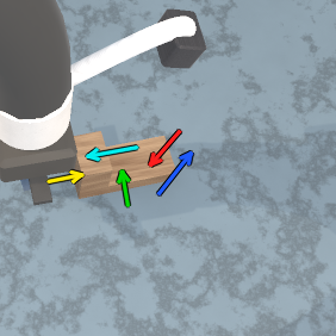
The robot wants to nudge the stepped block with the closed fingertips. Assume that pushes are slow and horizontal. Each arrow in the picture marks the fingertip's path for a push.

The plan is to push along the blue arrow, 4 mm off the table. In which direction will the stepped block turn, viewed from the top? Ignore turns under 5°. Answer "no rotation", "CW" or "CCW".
CCW
